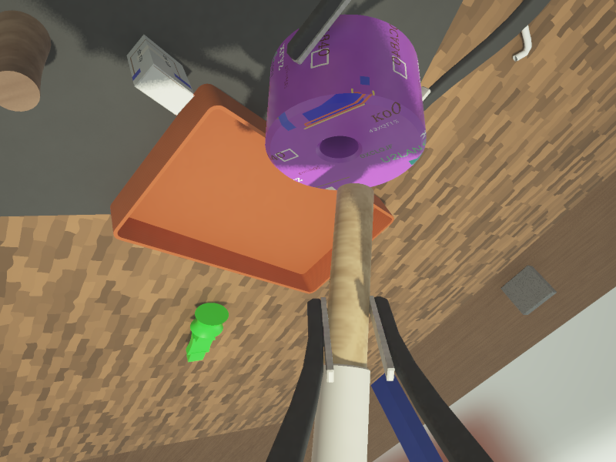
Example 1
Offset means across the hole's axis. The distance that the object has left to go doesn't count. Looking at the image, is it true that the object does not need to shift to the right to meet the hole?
Yes
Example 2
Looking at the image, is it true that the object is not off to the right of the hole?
No
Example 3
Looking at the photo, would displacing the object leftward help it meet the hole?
Yes
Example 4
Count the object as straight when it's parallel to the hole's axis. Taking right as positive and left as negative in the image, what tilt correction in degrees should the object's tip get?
-4°
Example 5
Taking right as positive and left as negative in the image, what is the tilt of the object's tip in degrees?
4°
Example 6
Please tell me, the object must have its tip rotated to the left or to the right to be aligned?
To the left.
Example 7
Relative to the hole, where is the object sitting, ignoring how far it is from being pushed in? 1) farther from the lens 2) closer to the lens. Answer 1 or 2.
1
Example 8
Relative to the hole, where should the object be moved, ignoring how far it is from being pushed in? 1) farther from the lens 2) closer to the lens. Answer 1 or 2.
2
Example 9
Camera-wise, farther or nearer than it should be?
Farther
